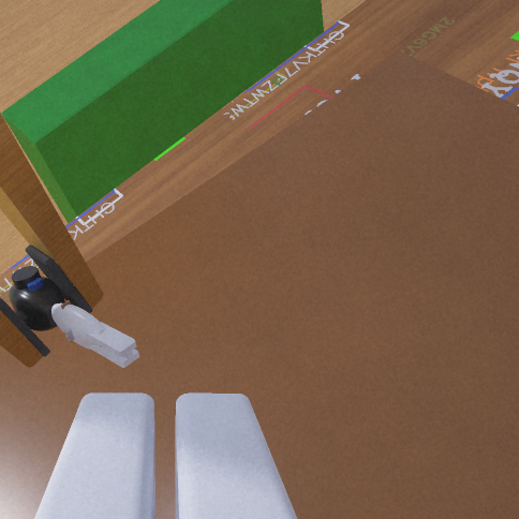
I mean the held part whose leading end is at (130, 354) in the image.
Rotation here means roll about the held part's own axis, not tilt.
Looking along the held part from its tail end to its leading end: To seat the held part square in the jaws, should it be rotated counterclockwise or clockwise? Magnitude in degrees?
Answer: clockwise, 18.1°
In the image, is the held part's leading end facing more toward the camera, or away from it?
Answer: toward
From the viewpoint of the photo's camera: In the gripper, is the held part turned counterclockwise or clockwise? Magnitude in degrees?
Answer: clockwise, 18.1°
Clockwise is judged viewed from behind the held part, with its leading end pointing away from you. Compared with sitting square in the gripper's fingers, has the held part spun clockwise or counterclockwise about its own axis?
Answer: counterclockwise
